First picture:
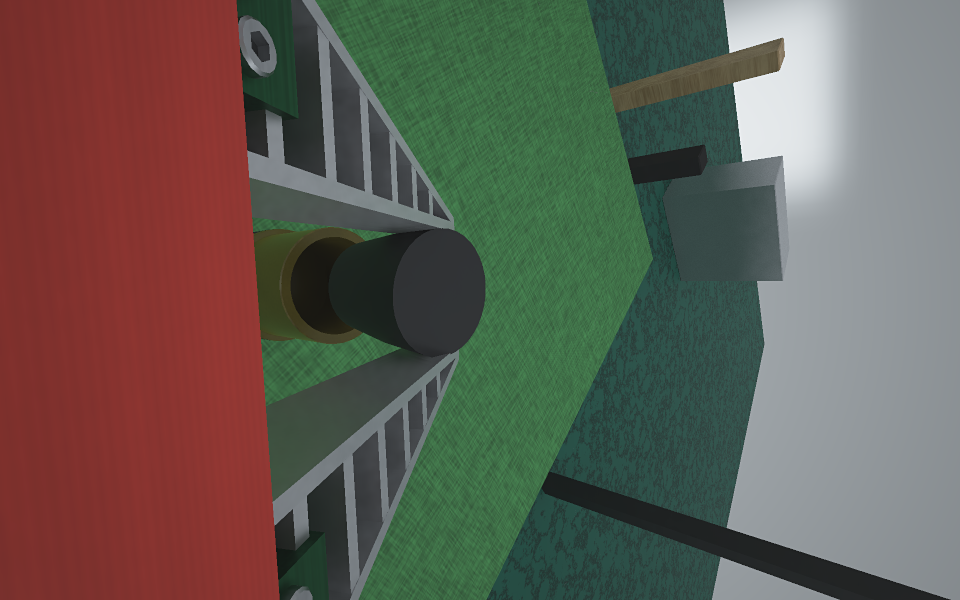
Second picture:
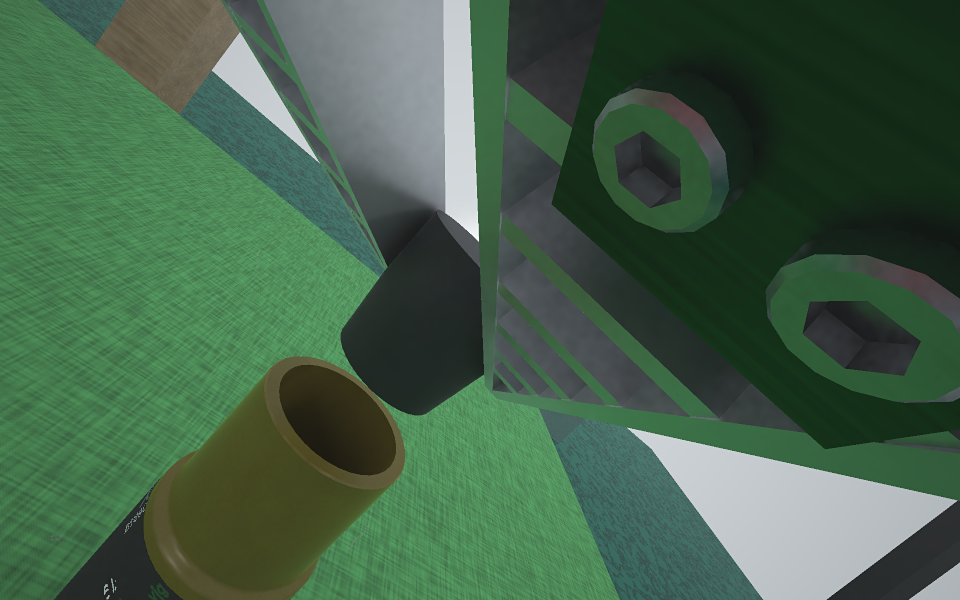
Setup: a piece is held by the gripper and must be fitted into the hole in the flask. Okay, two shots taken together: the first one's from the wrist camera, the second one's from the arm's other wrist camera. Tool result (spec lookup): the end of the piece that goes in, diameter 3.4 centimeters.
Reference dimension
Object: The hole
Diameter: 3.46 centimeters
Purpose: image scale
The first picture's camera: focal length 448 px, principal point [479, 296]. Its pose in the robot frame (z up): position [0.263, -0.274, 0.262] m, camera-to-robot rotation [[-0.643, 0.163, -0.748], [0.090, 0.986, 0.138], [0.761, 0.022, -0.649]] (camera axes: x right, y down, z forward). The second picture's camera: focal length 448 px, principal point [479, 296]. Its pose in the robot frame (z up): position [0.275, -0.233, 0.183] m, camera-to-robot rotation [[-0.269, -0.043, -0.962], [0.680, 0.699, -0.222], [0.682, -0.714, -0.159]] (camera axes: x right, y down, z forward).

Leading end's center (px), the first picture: [368, 286]
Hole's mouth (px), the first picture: [337, 285]
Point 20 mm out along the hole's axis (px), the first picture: [371, 286]
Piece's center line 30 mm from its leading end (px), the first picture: [430, 292]
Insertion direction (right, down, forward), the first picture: [-0.76, -0.02, 0.65]
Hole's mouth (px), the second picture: [342, 415]
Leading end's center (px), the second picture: [389, 366]
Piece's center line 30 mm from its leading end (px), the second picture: [476, 282]
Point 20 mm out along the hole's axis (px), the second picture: [394, 360]
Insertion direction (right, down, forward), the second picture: [-0.68, 0.71, 0.16]
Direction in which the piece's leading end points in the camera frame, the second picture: [-0.71, 0.68, 0.18]
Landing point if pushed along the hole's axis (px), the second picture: [342, 415]
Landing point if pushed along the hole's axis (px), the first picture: [338, 285]
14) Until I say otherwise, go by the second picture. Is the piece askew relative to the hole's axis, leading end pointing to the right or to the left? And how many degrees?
Left, 2.5°
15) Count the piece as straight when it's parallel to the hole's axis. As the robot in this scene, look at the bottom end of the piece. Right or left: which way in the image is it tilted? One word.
left
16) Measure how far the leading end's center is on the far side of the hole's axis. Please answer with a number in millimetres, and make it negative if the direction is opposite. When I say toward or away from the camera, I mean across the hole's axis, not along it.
0
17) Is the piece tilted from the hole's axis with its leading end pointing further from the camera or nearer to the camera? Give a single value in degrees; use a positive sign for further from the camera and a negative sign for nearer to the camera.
+1.3
